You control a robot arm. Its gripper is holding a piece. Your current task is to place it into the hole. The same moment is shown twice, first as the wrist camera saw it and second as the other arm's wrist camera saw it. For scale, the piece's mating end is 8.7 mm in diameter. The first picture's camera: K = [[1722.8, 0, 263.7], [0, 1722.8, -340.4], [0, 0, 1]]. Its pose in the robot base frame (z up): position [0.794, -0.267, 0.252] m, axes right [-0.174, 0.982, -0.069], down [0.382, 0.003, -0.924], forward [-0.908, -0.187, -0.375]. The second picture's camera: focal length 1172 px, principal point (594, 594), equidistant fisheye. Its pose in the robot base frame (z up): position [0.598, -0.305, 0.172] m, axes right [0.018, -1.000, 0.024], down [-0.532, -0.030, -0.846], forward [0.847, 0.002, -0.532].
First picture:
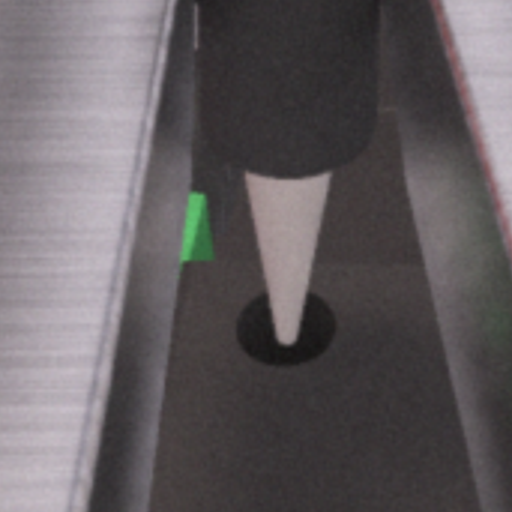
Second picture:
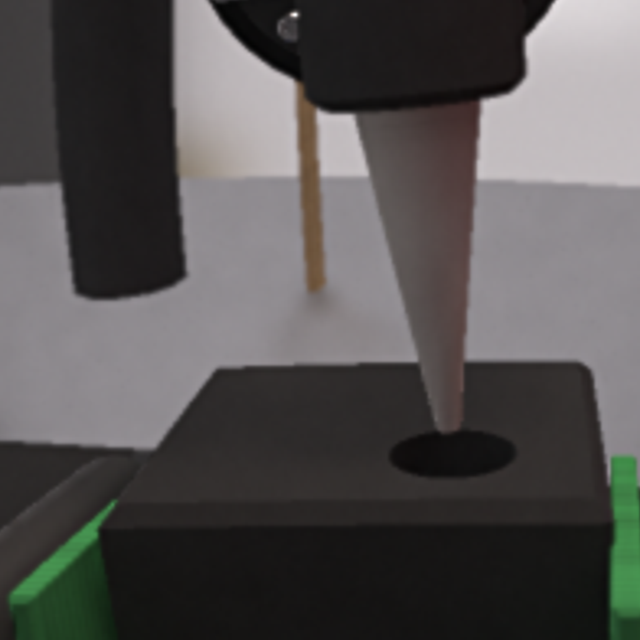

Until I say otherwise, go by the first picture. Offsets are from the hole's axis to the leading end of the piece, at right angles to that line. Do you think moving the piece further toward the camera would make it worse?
Yes

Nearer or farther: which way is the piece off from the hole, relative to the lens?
Nearer

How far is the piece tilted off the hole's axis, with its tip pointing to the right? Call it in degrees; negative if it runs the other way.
-4

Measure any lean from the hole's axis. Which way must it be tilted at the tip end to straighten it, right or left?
right

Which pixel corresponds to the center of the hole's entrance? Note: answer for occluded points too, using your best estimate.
(285, 326)

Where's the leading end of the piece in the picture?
(286, 336)

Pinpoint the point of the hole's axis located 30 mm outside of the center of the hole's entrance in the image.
(261, 63)

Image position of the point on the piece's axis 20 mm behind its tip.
(287, 163)

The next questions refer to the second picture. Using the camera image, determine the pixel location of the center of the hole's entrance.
(452, 453)

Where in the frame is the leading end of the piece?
(449, 427)

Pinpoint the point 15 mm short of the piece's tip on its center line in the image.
(428, 226)

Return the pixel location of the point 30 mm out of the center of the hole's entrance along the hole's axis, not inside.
(445, 25)

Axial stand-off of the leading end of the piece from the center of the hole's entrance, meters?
0.001 m

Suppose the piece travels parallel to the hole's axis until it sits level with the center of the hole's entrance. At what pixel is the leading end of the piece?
(449, 441)

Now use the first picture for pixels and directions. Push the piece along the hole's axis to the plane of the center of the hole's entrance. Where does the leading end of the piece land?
(287, 345)
